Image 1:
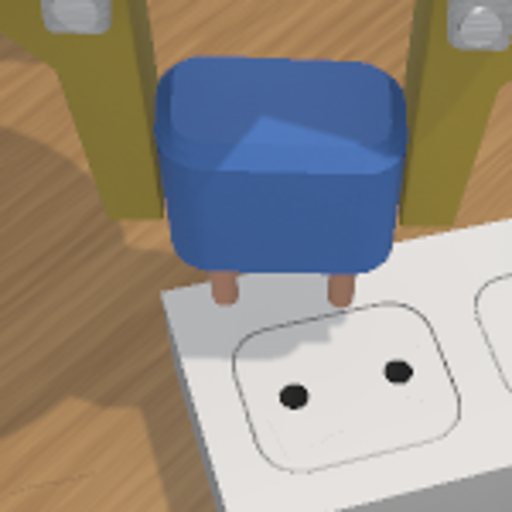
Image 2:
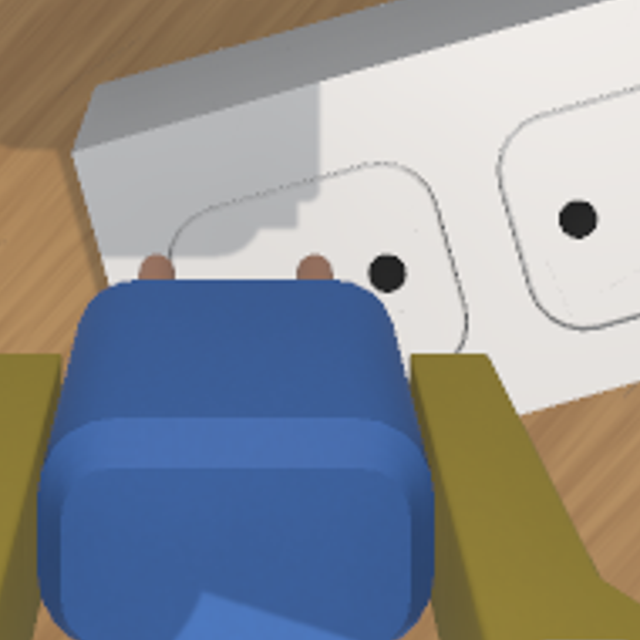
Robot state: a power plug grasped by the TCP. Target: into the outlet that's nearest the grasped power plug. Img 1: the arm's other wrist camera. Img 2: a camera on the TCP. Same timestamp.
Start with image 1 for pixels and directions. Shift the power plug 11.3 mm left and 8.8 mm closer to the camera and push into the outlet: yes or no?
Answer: No. That move goes the wrong way. Turn the power plug 16° counterclockwise, as seen from its tail end. Shift the power plug 11.3 mm right and 8.8 mm closer to the camera. Then slide it straight in.
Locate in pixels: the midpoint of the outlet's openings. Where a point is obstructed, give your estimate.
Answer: [346, 384]
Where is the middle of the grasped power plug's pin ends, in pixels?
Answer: [283, 298]
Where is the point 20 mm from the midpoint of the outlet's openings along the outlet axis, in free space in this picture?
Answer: [353, 313]
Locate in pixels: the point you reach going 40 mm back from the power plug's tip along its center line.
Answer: [282, 104]
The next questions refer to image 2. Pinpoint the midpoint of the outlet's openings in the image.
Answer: [318, 293]
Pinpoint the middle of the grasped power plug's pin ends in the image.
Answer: [235, 270]
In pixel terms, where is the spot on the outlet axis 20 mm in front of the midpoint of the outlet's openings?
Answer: [332, 399]
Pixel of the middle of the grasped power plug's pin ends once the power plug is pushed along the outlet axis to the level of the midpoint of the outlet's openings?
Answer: [235, 222]
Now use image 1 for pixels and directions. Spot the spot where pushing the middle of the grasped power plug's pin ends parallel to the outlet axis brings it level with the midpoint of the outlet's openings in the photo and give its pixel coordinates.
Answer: [283, 337]
